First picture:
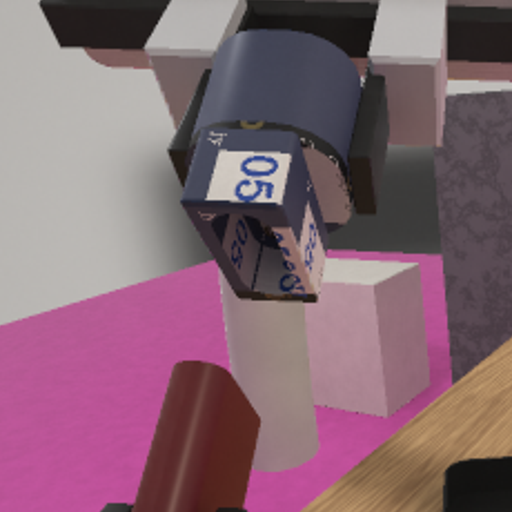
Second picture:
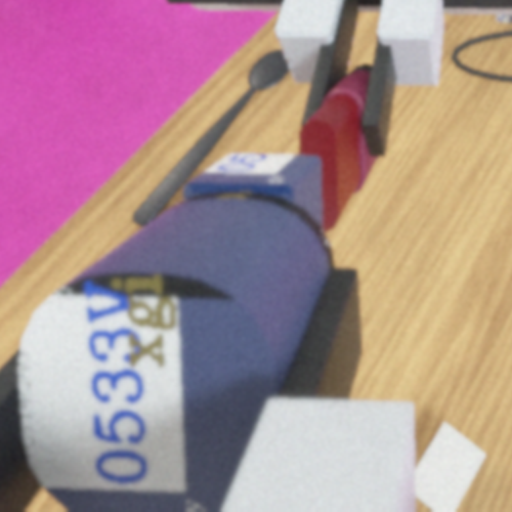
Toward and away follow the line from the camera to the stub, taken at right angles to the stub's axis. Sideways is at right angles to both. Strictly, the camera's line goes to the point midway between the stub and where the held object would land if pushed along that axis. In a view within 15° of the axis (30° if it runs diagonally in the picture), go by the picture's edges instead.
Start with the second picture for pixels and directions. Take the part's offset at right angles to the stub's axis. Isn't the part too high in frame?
No
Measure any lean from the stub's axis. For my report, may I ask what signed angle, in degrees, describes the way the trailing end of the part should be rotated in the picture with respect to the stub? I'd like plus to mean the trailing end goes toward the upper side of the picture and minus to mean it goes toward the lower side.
-3°
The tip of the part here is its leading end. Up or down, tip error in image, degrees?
Down 3°
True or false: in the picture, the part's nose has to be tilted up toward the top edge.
True
